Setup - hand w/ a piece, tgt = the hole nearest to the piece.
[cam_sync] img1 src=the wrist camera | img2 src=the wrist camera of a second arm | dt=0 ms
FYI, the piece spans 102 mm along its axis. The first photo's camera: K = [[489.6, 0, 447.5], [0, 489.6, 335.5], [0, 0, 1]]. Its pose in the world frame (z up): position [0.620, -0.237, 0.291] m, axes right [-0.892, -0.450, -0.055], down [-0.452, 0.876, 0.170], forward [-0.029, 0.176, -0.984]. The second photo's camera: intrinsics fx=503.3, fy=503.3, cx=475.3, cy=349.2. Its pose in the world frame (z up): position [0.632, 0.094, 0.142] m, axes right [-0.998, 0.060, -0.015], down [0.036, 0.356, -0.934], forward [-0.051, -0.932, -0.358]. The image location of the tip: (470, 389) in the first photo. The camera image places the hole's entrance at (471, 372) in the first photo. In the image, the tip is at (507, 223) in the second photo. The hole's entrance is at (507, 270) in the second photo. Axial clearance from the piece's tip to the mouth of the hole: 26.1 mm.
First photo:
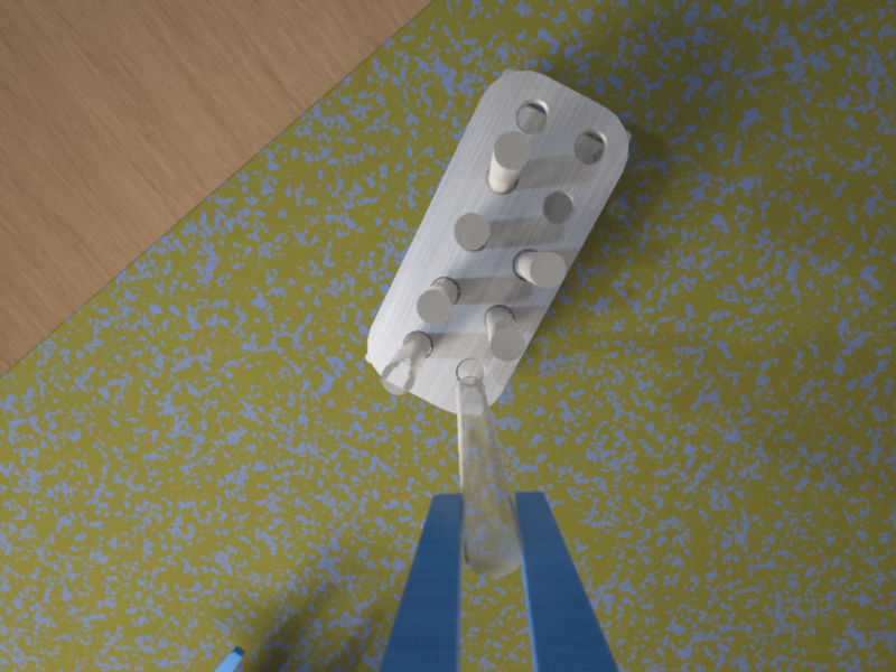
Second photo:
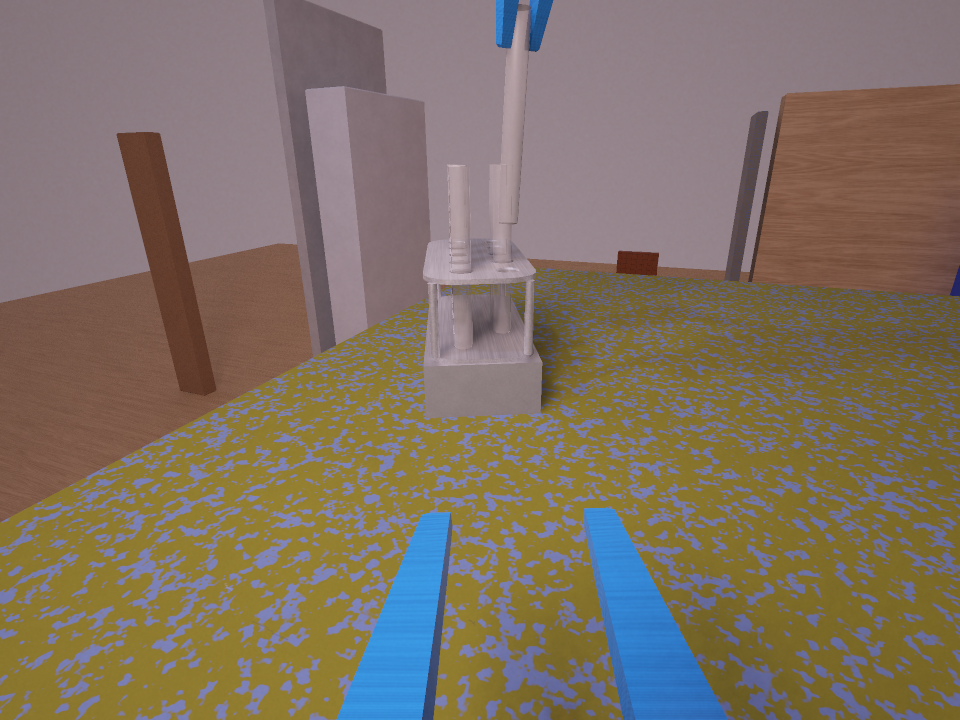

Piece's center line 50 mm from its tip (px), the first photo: (477, 440)
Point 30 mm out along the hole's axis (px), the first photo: (470, 392)
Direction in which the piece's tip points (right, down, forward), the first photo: [0.00, -0.19, 0.98]
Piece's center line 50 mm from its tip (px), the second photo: (513, 124)
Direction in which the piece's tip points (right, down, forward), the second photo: [-0.04, 0.94, 0.35]
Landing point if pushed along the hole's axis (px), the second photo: (507, 270)
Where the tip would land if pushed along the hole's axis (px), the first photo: (470, 372)
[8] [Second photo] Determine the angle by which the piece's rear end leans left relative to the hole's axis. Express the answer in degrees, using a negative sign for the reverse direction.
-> -3
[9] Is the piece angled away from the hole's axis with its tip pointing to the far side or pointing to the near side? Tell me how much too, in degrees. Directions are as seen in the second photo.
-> Near side, 1°
